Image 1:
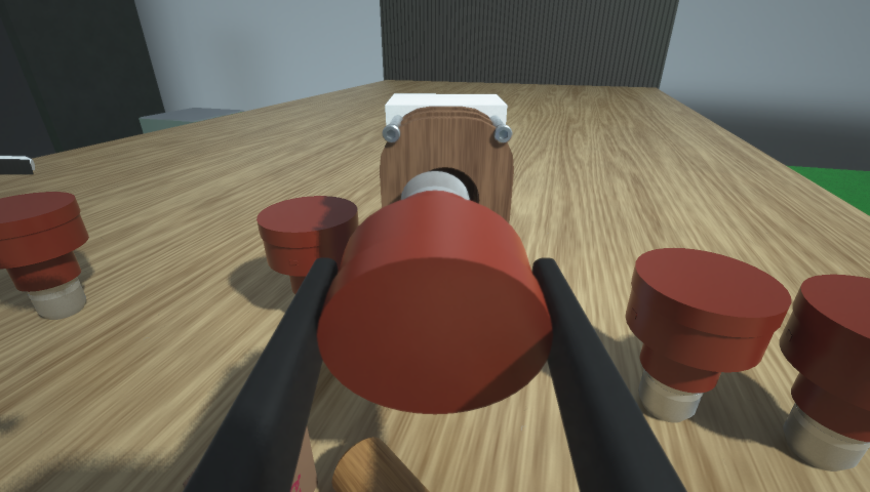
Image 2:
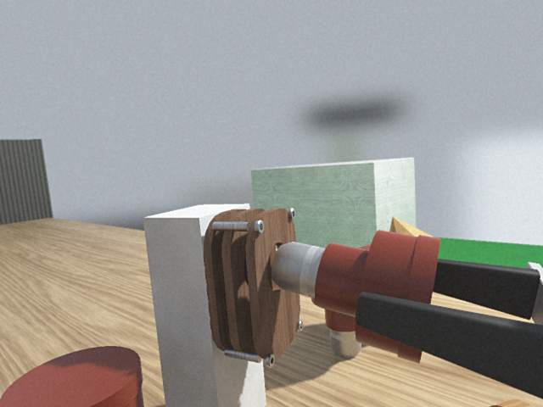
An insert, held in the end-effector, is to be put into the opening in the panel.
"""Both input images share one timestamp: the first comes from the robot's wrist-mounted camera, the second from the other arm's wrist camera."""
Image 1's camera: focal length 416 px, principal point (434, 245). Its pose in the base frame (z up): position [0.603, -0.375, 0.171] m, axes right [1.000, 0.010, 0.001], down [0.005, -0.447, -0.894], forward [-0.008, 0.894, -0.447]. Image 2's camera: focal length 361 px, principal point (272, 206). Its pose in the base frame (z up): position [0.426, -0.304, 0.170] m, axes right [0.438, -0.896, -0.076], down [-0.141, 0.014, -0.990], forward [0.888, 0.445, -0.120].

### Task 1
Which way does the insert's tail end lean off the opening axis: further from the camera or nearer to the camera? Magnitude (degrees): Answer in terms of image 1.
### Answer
10° further
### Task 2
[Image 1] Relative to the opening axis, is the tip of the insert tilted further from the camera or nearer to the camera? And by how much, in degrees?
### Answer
10° nearer
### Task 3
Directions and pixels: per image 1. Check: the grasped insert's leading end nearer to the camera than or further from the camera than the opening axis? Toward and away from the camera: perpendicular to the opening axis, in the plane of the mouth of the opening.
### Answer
Nearer
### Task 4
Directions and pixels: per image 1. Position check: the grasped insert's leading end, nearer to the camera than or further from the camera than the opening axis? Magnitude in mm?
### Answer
3.3 mm nearer
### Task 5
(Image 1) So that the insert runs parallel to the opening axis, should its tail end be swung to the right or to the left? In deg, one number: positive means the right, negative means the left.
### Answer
0
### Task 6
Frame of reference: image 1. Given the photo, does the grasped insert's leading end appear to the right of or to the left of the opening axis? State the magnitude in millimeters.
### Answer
4.0 mm left
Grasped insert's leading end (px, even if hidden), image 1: (434, 195)
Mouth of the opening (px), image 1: (444, 200)
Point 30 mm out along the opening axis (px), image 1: (445, 231)
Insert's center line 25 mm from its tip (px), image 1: (434, 230)
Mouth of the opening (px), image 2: (278, 266)
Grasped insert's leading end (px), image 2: (279, 263)
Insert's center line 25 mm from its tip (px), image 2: (322, 273)
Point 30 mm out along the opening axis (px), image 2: (329, 270)
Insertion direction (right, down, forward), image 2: [-0.90, 0.01, 0.44]
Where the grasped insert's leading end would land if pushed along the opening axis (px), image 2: (275, 263)
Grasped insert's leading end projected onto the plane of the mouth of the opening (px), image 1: (435, 193)
